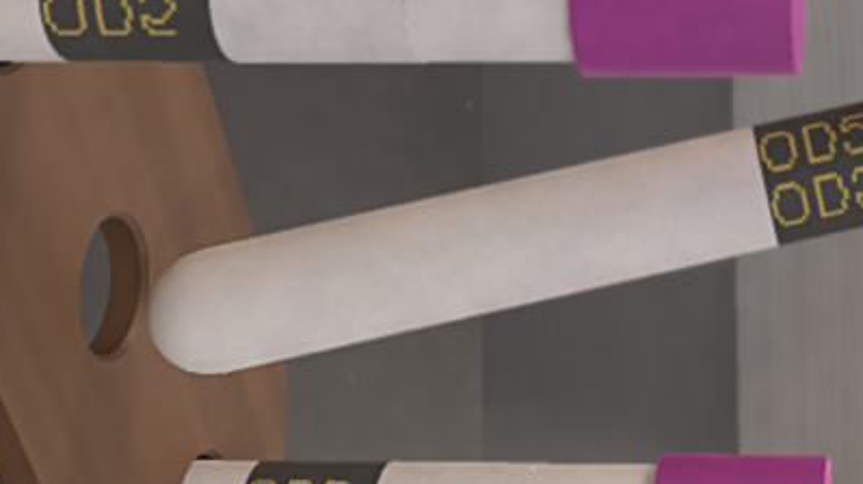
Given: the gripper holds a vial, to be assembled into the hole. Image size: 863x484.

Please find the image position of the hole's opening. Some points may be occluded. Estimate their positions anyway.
(115, 285)
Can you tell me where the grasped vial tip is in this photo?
(153, 324)
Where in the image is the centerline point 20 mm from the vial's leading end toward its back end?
(444, 258)
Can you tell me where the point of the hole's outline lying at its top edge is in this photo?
(121, 216)
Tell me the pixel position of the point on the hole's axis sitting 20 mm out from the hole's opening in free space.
(404, 287)
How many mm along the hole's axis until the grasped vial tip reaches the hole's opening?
2.8 mm
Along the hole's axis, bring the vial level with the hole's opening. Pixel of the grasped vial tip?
(112, 324)
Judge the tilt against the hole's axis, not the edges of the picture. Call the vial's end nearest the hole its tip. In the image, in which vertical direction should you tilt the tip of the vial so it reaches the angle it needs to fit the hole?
Up
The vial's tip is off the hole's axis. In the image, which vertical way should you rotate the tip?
Up
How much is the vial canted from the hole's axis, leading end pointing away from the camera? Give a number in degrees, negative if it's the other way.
-4
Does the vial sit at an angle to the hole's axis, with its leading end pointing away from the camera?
No
